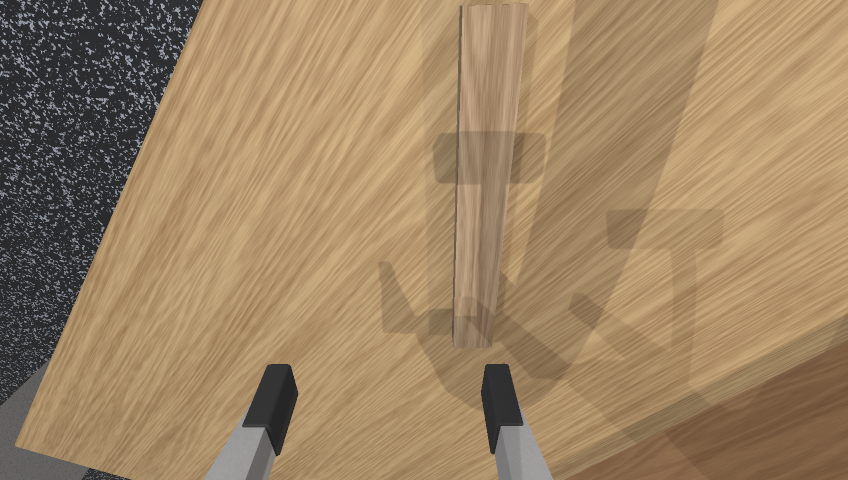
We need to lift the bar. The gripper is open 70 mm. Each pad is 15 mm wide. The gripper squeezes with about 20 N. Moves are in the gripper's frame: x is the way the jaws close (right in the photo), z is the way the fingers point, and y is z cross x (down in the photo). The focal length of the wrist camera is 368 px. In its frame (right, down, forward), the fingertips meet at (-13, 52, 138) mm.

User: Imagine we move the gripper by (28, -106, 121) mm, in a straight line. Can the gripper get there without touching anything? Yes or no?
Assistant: Yes

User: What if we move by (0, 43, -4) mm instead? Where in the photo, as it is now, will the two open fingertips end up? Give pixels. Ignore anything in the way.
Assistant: (310, 453) and (474, 451)
